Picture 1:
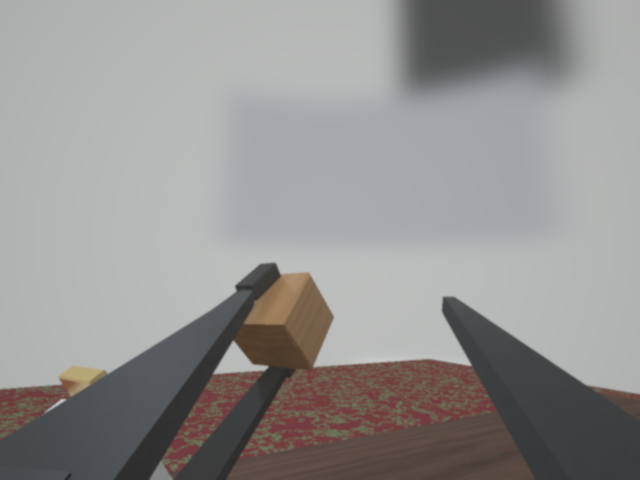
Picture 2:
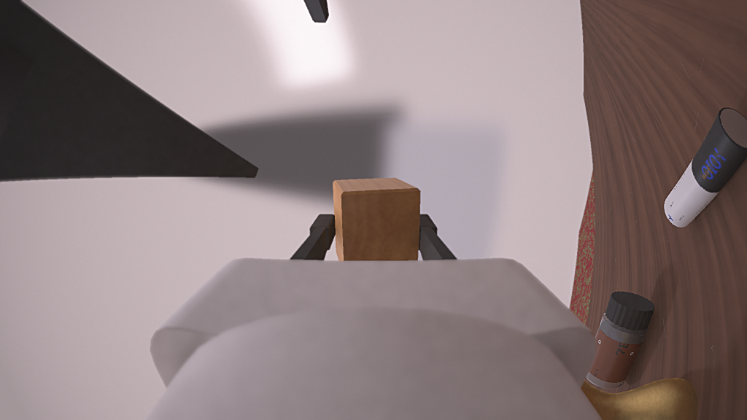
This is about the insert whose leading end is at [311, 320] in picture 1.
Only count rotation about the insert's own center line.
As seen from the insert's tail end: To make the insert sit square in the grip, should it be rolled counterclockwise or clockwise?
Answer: counterclockwise

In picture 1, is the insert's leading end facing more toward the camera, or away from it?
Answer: toward

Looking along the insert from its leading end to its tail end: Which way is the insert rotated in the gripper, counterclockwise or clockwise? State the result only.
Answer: counterclockwise

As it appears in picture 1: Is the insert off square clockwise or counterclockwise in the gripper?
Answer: counterclockwise
